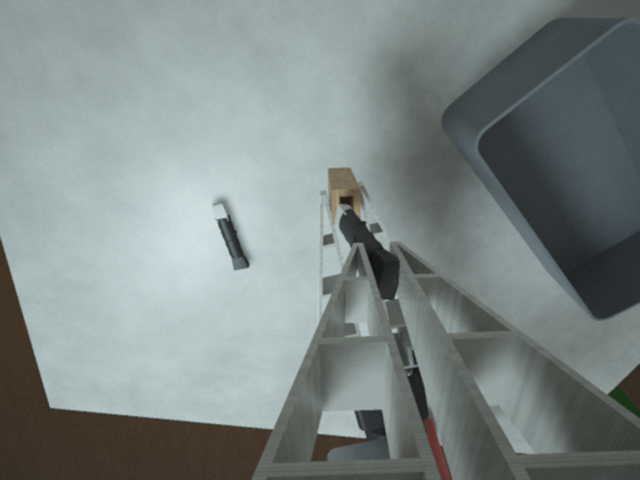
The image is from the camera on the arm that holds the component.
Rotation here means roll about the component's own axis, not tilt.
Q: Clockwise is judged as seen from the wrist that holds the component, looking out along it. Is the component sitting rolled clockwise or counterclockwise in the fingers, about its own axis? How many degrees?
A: 12 degrees clockwise
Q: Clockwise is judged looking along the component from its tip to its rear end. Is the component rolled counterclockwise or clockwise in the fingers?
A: Counterclockwise
